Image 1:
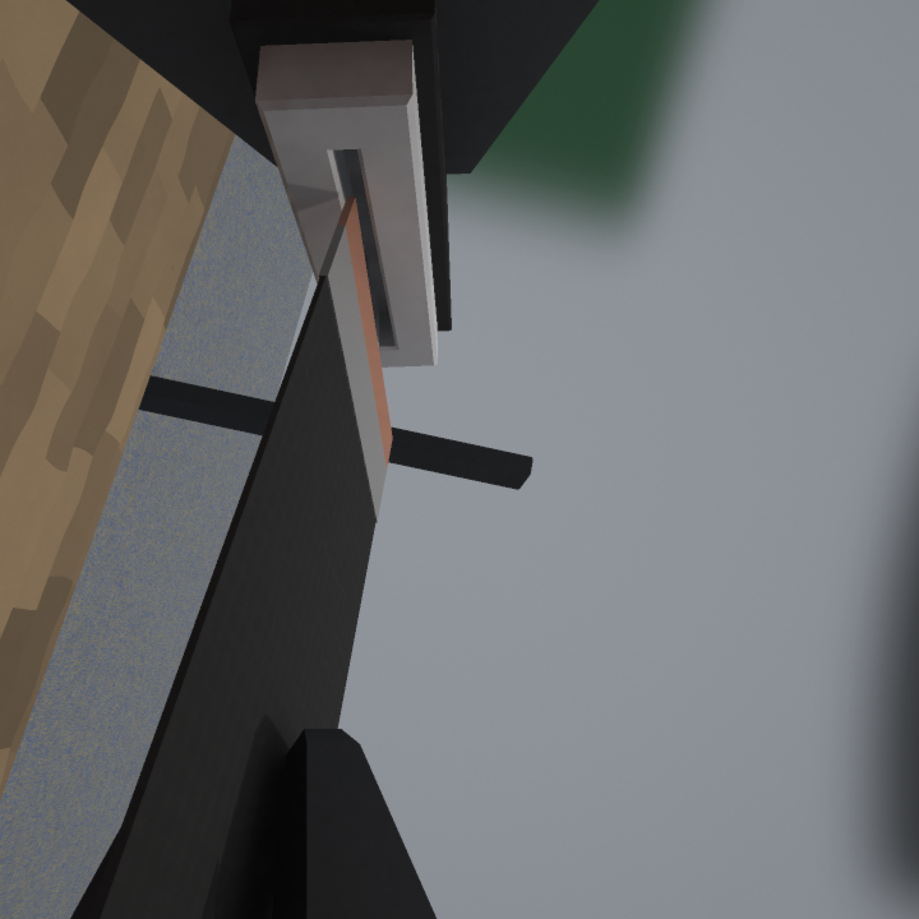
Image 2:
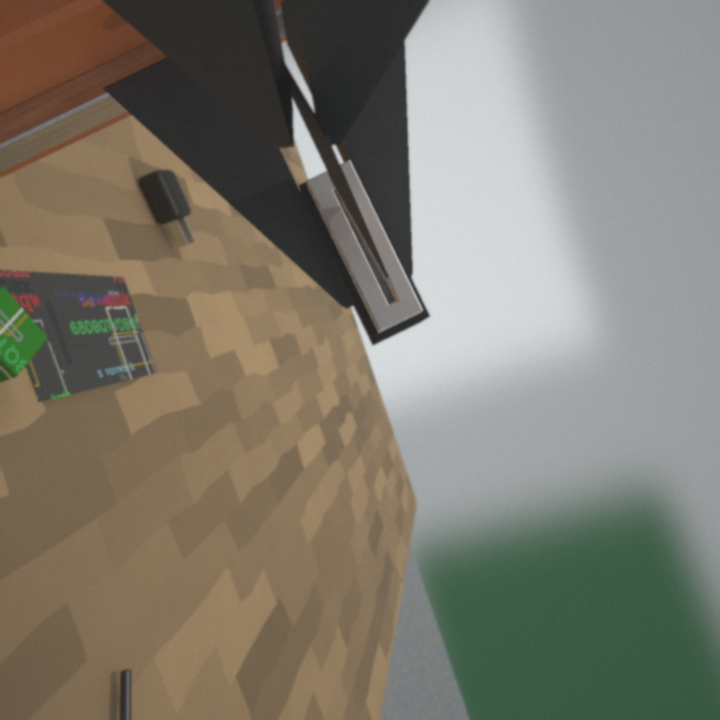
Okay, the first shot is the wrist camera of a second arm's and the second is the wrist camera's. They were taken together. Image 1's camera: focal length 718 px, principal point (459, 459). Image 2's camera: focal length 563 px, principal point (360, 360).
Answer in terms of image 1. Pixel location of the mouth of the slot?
(370, 270)

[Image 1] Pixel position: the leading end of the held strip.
(373, 335)

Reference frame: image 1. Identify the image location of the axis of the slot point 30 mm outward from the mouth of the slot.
(363, 655)

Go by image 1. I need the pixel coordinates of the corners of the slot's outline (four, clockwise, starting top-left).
(332, 153), (357, 152), (395, 348), (379, 349)

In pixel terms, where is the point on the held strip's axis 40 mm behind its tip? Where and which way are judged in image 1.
(235, 900)

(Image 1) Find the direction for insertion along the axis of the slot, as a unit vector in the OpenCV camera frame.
[-0.03, -0.93, 0.37]

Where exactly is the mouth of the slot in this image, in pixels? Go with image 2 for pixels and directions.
(364, 245)

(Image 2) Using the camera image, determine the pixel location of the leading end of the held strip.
(370, 251)

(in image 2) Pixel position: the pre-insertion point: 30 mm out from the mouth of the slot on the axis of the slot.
(367, 199)

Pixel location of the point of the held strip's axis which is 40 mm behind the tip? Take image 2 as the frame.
(295, 89)

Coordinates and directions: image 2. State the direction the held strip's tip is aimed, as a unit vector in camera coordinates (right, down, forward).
[0.24, 0.30, 0.92]

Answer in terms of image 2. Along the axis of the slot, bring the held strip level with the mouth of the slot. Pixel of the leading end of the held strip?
(370, 256)

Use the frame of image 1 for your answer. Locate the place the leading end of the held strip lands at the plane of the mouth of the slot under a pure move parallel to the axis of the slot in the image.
(373, 288)

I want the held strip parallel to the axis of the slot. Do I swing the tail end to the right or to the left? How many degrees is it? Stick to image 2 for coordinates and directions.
right, 14°

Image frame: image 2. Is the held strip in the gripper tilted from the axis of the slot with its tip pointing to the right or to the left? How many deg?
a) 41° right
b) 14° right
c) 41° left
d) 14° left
b

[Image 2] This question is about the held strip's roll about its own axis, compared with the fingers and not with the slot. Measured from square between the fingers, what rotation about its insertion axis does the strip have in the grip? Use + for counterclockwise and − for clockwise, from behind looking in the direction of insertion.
23°

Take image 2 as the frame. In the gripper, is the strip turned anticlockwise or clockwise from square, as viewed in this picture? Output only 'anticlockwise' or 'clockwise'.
anticlockwise

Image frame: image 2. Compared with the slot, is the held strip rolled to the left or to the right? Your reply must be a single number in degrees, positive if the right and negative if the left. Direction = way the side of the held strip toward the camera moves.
+2

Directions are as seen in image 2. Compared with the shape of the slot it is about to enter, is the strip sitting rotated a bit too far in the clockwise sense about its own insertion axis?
No

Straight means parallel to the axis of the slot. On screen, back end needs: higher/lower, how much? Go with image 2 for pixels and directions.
Lower, 17°

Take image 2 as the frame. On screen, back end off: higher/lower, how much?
Higher, 17°

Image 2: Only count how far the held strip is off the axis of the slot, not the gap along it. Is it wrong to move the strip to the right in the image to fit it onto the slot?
Yes

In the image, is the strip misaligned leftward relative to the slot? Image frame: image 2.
No

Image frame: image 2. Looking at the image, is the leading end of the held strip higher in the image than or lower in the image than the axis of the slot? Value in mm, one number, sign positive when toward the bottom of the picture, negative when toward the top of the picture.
+2.2

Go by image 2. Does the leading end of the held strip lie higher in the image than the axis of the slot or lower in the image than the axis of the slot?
lower

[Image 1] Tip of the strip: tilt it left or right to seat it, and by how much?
Left by 8°

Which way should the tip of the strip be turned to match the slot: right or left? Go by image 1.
Left

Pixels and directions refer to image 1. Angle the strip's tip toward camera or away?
toward

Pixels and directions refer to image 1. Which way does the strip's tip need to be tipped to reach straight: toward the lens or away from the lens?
Toward the lens, by 21°.
